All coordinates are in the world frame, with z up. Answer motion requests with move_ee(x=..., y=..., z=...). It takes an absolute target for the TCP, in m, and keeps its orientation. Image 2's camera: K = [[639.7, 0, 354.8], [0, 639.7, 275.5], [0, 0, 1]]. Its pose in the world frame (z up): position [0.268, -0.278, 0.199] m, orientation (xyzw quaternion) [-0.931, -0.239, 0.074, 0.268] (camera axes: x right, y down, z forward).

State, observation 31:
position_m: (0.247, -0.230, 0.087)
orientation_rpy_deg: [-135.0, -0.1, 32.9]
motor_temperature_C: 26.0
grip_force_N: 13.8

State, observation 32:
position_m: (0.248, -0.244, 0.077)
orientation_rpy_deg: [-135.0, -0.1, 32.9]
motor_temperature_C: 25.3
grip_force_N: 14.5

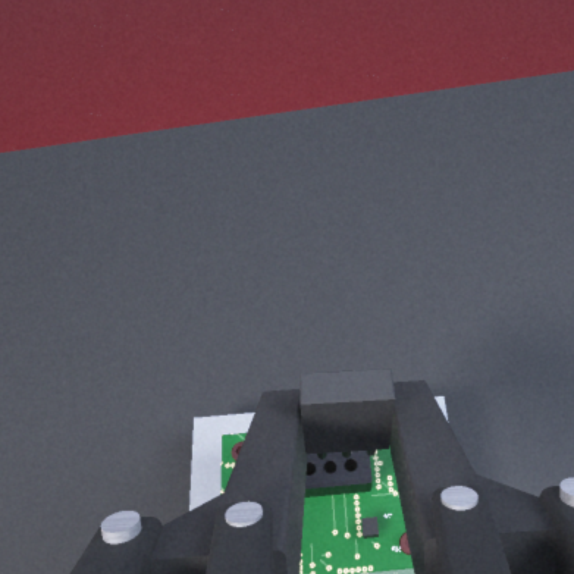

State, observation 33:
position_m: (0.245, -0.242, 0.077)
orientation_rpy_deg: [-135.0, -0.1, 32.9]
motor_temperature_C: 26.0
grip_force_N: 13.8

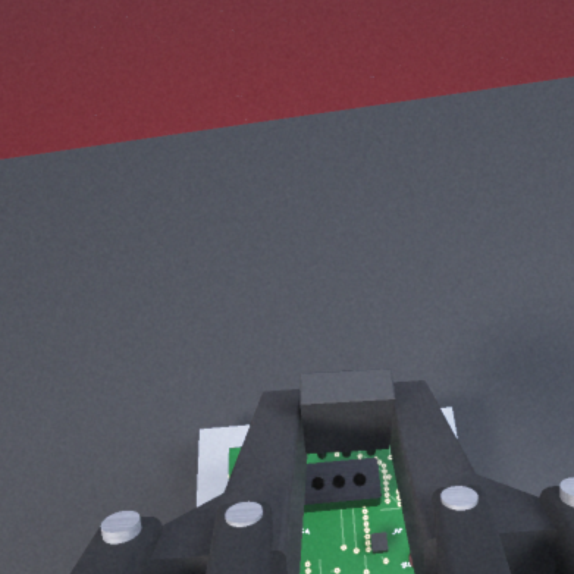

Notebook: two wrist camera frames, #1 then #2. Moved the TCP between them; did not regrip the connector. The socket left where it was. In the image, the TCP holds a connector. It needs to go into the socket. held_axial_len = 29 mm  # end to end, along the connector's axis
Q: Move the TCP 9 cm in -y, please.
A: move_ee(x=0.245, y=-0.332, z=0.077)

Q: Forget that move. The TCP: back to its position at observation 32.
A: move_ee(x=0.248, y=-0.244, z=0.077)
